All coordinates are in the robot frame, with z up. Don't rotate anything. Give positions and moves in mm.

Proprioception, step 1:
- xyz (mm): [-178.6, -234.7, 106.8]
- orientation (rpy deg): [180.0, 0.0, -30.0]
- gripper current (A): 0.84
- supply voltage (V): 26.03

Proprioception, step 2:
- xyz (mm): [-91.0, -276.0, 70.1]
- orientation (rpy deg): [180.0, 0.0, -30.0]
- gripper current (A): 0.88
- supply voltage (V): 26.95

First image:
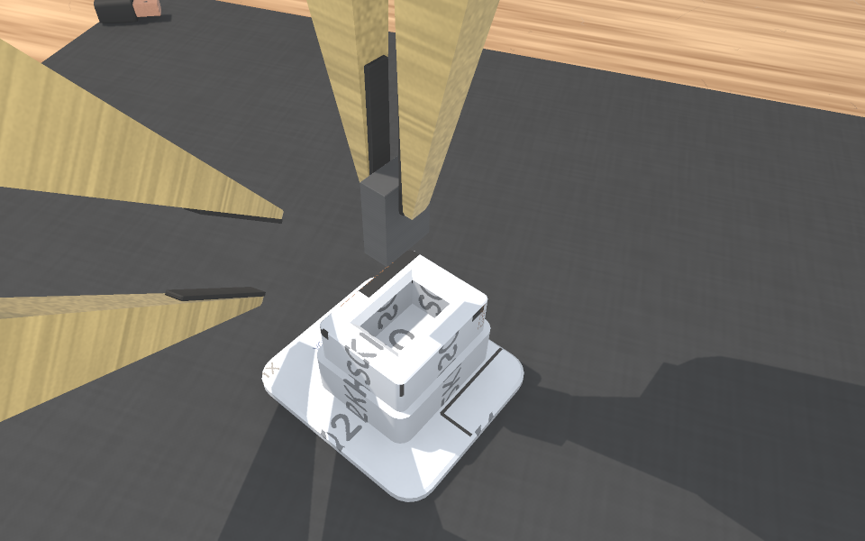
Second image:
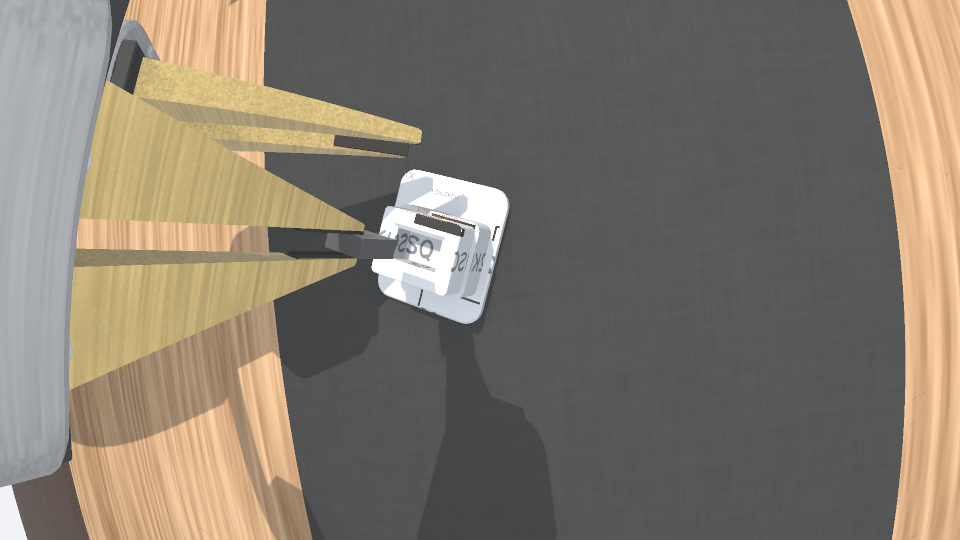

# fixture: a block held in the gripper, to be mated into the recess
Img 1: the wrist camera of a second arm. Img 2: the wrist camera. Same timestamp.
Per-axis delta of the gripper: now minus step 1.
[87.6, -41.3, -36.7]
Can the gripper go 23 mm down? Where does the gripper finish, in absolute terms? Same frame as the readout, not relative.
[-91.0, -276.0, 47.1]
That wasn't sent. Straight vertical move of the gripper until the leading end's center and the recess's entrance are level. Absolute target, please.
[-91.0, -276.0, 44.6]
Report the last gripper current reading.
0.88 A
